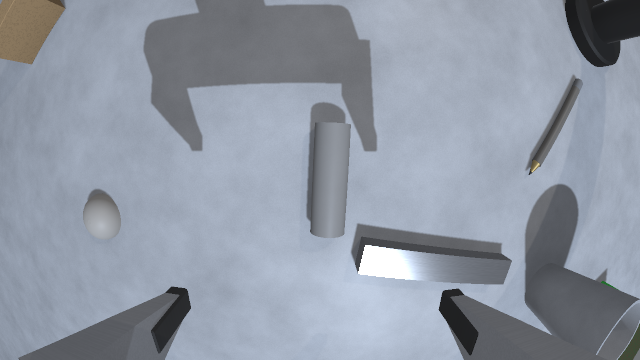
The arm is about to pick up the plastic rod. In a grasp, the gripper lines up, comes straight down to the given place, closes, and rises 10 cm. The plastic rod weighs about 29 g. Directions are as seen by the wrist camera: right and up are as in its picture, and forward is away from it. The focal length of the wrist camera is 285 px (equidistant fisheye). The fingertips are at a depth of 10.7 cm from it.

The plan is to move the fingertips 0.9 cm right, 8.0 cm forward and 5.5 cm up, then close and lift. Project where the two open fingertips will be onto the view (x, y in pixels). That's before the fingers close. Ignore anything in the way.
[249, 174] and [408, 176]

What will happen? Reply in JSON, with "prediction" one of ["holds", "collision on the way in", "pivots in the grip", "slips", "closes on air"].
{"prediction": "holds"}
